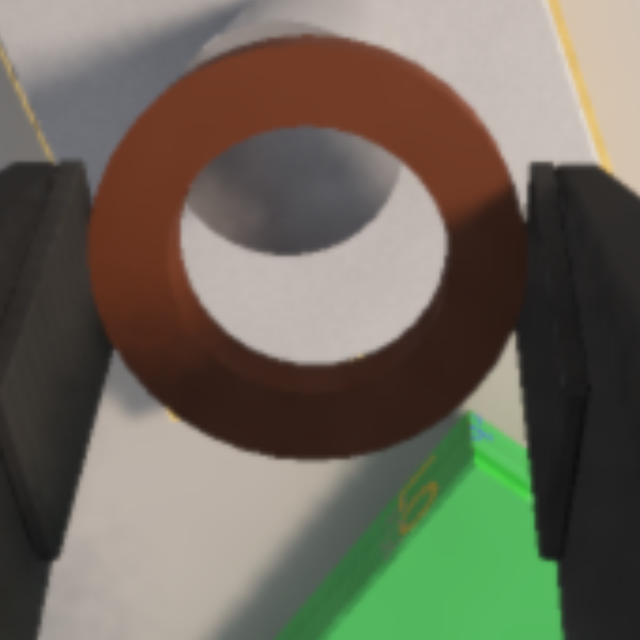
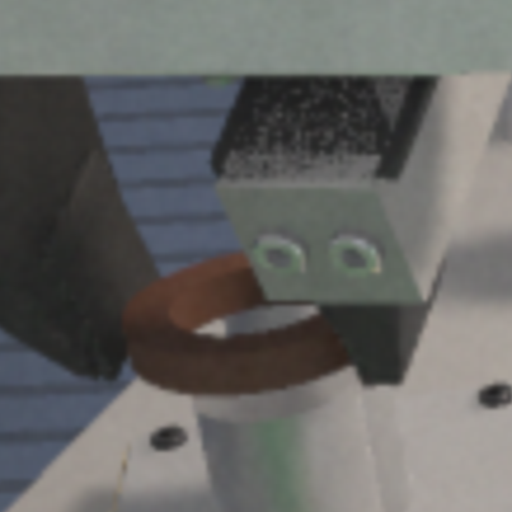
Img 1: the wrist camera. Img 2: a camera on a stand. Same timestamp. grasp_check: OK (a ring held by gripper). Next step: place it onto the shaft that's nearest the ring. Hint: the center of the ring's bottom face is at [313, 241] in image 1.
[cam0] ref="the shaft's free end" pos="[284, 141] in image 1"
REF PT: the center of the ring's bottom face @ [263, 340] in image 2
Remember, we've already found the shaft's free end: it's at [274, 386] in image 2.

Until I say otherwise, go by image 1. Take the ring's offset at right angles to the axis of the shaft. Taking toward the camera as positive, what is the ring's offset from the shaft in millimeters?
-4.2 mm

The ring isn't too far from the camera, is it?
Yes, it is.

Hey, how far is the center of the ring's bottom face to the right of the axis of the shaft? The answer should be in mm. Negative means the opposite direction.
4.2
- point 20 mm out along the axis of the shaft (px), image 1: [252, 217]
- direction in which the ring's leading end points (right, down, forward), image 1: [-0.01, -0.29, 0.96]
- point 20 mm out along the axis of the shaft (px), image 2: [240, 221]
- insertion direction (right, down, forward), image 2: [0.10, 0.87, 0.48]
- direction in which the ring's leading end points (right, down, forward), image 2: [0.10, 0.87, 0.48]
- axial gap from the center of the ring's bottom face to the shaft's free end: 8.2 mm
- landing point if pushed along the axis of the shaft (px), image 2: [277, 407]
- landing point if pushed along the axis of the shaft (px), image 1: [321, 209]

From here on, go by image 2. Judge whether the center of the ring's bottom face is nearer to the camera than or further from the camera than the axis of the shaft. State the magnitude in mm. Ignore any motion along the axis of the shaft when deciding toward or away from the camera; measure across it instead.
nearer, 6.0 mm

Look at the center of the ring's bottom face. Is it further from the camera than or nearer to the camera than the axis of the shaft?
nearer
